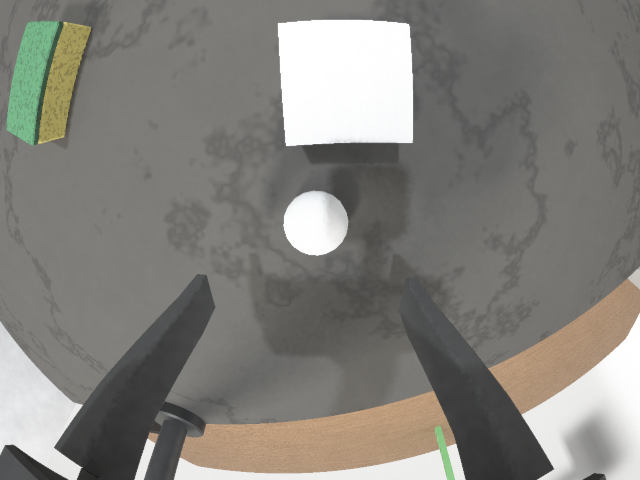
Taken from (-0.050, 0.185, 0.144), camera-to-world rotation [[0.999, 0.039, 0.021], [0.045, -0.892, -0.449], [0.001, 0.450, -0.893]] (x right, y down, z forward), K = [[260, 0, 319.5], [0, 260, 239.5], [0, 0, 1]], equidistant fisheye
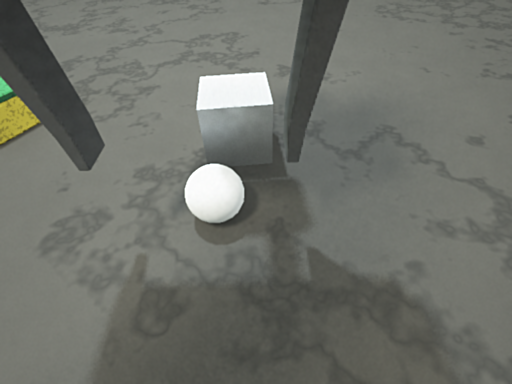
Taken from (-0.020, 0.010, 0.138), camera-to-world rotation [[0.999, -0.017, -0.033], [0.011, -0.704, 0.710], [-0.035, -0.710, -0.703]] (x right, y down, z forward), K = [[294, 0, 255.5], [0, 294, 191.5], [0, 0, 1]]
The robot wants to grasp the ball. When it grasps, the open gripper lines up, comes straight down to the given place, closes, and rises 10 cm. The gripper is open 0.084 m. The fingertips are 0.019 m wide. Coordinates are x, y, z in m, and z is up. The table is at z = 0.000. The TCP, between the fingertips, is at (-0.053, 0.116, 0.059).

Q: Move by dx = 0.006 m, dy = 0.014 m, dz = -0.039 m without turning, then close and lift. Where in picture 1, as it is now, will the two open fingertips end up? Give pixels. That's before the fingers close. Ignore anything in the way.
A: (241, 227) and (397, 229)

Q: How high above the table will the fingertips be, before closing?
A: 0.020 m

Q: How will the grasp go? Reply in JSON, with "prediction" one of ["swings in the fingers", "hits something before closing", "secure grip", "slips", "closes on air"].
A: {"prediction": "secure grip"}

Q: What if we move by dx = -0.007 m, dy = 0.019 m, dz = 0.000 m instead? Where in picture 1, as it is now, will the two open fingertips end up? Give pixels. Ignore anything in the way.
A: (188, 255) and (394, 258)

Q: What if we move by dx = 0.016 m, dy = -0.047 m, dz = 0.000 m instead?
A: (257, 361) and (409, 359)
